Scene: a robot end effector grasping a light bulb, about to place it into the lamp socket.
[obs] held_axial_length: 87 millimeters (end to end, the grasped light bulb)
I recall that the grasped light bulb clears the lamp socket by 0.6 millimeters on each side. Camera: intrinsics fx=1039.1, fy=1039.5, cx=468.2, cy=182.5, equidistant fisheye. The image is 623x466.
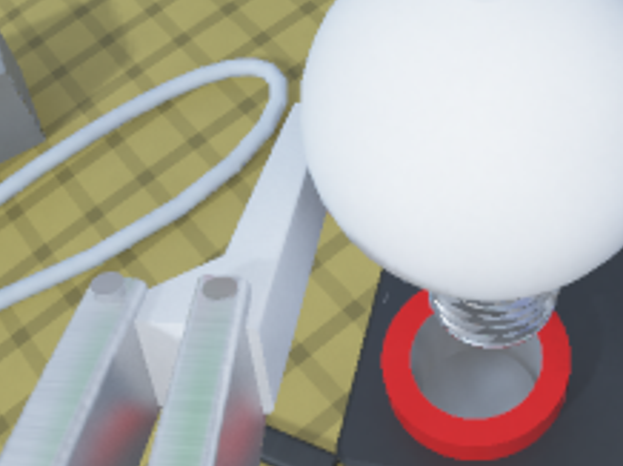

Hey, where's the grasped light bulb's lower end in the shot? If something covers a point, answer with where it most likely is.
[493, 292]
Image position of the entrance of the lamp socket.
[476, 357]
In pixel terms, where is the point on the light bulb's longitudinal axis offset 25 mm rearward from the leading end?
[492, 228]
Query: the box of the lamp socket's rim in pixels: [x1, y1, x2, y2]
[410, 298, 542, 418]
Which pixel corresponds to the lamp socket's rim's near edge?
[478, 418]
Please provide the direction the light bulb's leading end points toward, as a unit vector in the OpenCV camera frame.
[0.03, 0.55, 0.84]
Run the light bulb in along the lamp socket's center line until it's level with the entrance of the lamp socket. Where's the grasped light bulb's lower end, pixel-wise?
[494, 320]
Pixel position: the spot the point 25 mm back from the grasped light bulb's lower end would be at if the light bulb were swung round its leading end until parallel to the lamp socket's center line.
[492, 228]
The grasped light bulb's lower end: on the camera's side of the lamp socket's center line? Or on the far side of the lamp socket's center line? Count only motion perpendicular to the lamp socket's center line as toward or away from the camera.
Far side
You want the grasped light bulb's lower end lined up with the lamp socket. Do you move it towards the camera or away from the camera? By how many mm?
8.1 mm towards
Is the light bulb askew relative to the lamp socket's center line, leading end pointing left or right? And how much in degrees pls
0°
